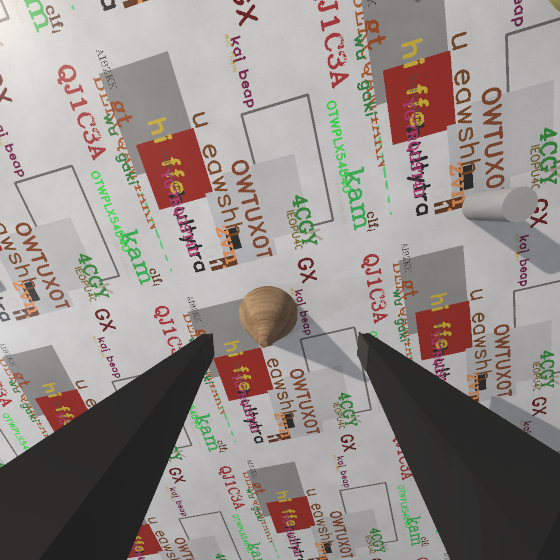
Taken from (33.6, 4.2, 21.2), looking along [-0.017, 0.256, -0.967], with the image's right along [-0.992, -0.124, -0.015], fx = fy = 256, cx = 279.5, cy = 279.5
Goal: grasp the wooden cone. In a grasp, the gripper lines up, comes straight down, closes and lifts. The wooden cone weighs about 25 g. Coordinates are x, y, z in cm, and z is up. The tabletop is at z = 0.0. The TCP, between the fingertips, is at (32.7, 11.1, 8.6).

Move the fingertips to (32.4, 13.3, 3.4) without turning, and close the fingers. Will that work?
Yes
